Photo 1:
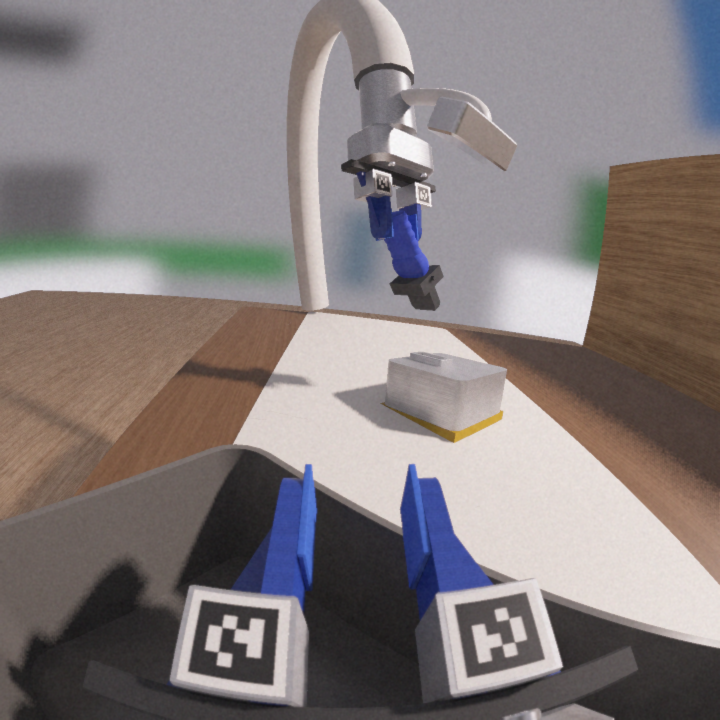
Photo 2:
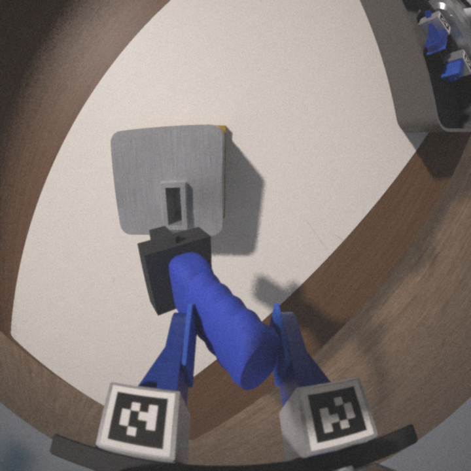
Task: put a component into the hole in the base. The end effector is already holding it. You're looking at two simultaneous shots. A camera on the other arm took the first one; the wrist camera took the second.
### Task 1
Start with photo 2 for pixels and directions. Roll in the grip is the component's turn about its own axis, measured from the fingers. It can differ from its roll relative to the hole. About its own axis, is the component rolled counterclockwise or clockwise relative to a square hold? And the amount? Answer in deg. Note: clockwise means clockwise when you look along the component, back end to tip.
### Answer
counterclockwise, 1°
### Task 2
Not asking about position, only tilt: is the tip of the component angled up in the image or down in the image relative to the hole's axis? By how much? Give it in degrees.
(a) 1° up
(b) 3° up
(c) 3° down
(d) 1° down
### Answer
b
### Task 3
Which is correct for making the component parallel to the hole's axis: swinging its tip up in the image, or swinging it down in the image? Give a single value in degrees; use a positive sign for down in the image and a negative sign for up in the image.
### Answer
3
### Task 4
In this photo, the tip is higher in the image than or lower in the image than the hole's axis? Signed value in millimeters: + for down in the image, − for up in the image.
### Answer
9
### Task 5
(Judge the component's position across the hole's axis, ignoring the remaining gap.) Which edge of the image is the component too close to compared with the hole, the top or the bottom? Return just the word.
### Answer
bottom
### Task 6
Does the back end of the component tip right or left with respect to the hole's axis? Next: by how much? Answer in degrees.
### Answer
right, 35°
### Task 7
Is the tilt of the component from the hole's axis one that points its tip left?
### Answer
yes
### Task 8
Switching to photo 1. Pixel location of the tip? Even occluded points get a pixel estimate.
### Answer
(427, 307)
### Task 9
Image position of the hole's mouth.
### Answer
(431, 355)
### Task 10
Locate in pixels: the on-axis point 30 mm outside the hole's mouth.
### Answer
(434, 318)
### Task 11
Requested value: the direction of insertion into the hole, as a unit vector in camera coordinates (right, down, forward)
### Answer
[-0.07, 0.98, 0.21]
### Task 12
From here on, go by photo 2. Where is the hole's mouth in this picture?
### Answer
(173, 206)
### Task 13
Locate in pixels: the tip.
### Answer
(157, 245)
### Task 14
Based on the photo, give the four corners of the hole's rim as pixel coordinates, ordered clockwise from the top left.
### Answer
(165, 187), (180, 187), (182, 225), (168, 225)
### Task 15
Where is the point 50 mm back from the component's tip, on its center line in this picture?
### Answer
(205, 305)
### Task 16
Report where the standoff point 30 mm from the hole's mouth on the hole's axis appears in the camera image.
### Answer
(160, 224)
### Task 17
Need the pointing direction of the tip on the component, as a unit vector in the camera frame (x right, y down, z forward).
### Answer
[-0.57, -0.38, 0.72]
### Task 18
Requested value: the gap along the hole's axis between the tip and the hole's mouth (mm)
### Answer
37 mm
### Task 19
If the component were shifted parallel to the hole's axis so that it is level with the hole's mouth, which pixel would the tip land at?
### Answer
(174, 219)
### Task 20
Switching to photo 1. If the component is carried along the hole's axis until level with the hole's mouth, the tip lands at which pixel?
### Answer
(423, 353)
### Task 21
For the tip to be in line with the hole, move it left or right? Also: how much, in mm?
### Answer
right, 7 mm
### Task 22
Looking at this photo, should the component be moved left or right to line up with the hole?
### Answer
It should be moved right.
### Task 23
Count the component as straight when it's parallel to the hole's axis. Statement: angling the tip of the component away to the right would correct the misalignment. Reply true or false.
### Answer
false
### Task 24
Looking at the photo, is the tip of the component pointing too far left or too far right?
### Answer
It's pointing too far right.
